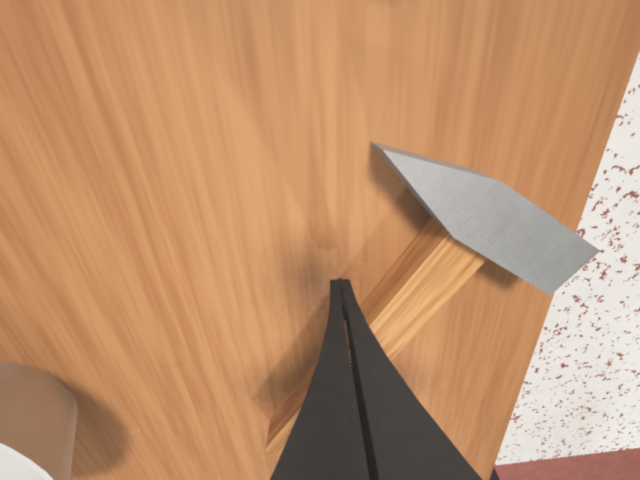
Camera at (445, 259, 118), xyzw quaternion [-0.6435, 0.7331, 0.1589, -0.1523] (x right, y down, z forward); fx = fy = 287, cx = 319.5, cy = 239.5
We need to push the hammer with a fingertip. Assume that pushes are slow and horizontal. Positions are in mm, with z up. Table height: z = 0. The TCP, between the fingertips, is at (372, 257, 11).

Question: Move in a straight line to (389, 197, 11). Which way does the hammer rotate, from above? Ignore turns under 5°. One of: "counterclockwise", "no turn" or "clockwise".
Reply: counterclockwise
